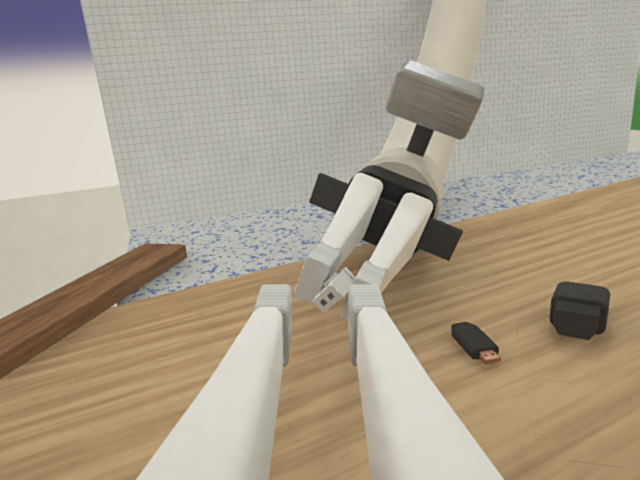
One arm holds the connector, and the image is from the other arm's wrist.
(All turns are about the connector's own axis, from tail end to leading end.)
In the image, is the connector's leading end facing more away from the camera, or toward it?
Toward
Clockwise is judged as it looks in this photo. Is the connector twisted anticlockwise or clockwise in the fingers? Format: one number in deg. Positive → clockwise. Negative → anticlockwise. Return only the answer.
24.5
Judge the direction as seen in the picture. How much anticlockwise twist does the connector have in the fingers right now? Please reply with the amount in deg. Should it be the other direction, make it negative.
-24.5
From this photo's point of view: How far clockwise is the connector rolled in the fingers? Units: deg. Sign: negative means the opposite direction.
24.5
